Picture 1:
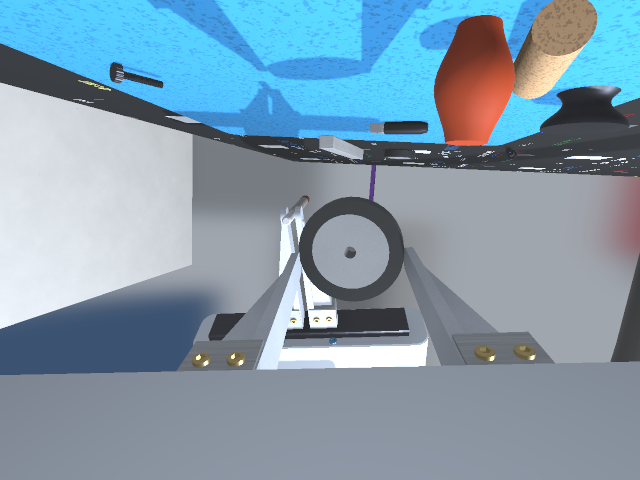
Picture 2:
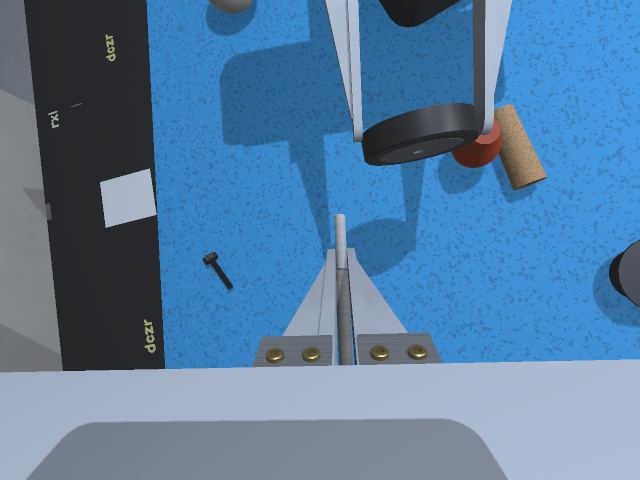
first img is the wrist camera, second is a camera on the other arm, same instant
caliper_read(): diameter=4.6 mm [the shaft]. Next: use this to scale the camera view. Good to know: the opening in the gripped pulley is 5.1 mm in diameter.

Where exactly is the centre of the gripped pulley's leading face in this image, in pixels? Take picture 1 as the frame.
(352, 246)
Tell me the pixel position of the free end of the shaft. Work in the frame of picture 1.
(286, 221)
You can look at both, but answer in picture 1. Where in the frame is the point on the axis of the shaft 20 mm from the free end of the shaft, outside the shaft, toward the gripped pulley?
(278, 229)
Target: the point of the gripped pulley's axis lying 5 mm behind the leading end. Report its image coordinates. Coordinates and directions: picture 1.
(351, 249)
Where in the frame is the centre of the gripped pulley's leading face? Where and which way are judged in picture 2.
(420, 151)
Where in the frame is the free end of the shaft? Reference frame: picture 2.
(339, 214)
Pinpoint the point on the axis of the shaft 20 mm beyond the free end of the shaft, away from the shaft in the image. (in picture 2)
(337, 166)
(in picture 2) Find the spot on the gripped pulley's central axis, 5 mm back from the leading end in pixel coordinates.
(417, 138)
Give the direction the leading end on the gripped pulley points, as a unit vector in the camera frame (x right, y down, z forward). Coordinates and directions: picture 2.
[0.18, 0.98, 0.01]
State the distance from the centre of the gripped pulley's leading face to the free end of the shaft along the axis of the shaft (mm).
22.2 mm
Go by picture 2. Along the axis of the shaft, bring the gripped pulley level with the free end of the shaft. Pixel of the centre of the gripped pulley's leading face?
(422, 208)
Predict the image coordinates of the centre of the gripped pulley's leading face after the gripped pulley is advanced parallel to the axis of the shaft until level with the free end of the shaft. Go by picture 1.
(351, 234)
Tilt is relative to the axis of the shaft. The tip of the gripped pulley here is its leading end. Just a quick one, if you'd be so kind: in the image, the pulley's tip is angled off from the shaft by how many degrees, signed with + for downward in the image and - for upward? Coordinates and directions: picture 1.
-2°
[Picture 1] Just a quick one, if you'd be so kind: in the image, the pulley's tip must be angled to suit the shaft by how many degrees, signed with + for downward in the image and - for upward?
+2°
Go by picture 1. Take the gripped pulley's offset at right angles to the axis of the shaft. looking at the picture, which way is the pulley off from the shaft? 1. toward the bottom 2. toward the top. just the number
1
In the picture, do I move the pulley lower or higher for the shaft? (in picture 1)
Move it higher in the picture.
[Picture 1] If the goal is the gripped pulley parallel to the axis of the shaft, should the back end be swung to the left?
no
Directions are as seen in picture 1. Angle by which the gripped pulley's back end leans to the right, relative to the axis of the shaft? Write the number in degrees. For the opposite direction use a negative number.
-8
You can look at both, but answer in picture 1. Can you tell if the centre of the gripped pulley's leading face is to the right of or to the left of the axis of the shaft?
right
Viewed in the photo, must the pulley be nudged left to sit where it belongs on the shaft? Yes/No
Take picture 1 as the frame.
Yes
